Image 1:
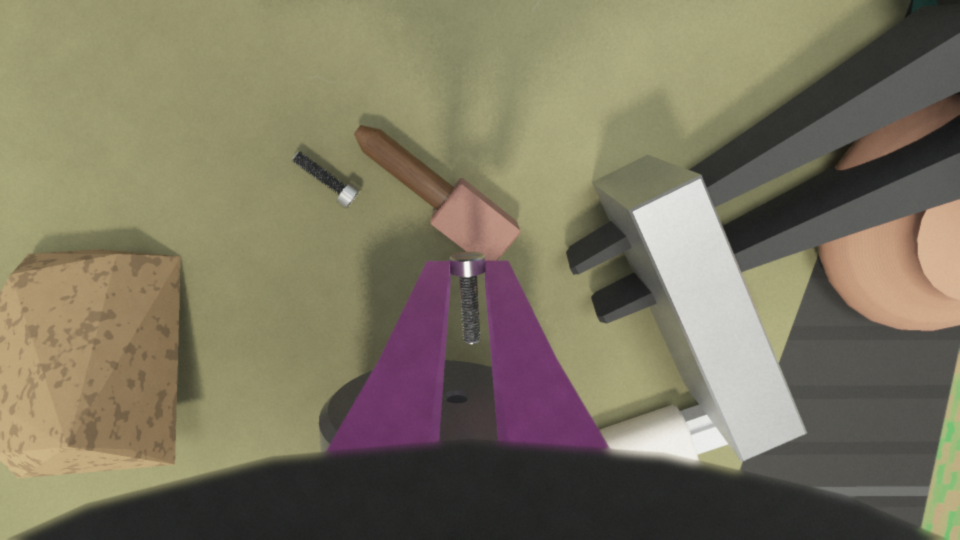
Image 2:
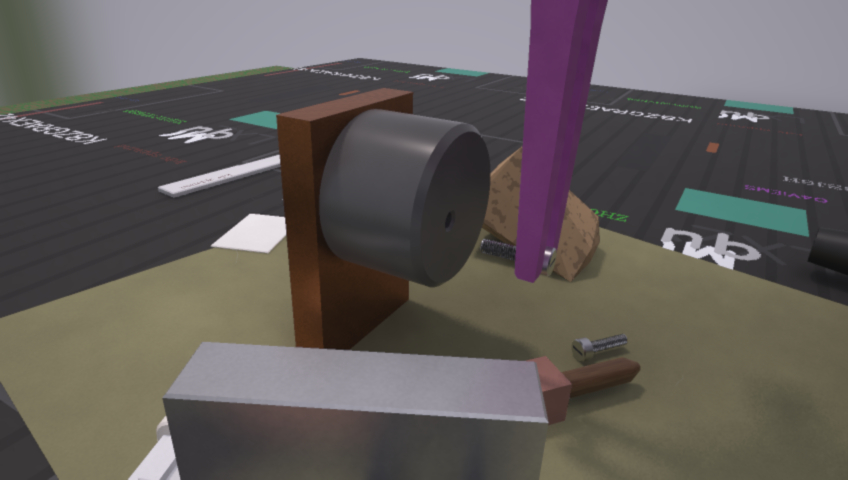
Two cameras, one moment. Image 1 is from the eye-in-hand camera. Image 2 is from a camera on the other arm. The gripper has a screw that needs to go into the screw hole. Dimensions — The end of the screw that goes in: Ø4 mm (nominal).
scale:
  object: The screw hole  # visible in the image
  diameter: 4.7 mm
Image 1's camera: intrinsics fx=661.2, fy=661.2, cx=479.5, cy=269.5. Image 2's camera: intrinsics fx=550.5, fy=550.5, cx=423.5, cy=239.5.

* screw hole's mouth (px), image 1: (457, 396)
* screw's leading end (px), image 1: (471, 340)
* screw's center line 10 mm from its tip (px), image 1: (469, 297)
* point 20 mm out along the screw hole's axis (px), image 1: (456, 310)
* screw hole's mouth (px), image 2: (450, 220)
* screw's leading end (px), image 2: (482, 245)
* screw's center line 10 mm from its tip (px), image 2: (517, 254)
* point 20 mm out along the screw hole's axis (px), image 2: (516, 237)
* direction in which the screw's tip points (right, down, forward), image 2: [-0.89, -0.22, 0.40]
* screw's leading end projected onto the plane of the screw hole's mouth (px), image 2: (444, 235)
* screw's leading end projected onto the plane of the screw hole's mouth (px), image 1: (472, 389)

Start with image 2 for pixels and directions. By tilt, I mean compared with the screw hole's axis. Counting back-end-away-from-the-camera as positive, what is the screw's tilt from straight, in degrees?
3 degrees

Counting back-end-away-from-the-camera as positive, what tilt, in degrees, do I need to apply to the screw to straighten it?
-3 degrees

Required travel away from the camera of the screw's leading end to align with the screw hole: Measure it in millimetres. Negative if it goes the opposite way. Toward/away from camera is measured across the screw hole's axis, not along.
1.5
